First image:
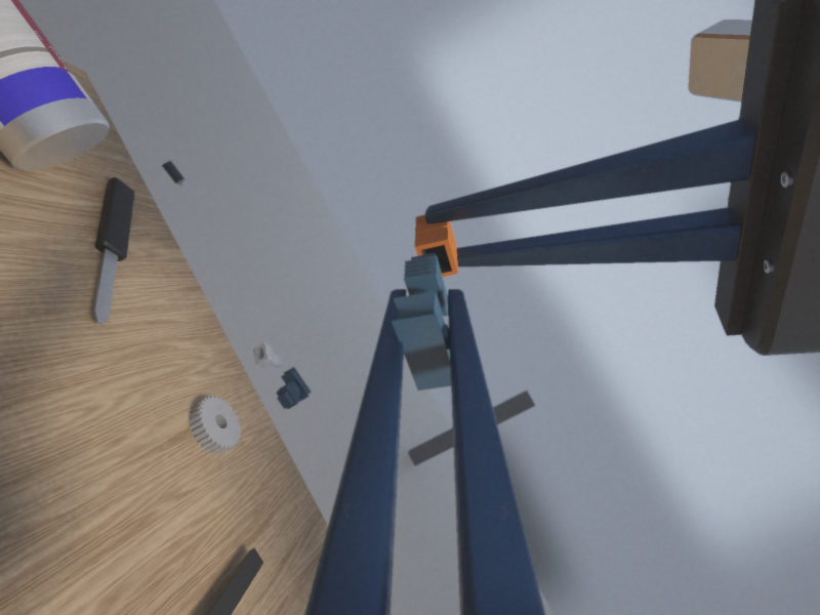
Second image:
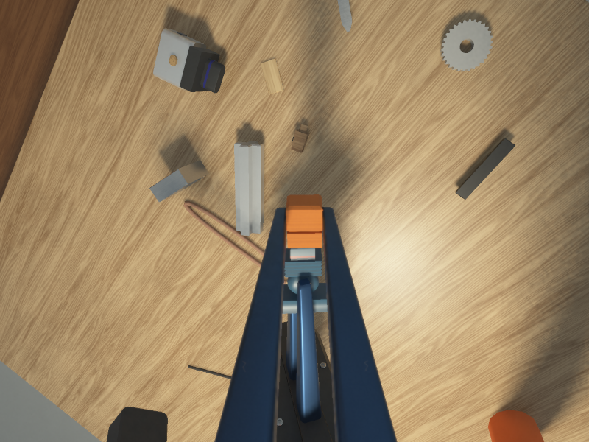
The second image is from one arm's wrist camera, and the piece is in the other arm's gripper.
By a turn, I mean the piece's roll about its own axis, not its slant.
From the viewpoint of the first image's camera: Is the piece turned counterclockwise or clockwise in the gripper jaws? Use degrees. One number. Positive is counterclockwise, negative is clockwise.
+12.8

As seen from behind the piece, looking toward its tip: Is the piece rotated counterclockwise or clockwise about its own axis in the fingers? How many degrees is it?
Counterclockwise, 12.8 degrees

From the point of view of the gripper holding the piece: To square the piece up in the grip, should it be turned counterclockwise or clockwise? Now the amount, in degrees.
Clockwise, 12.8 degrees
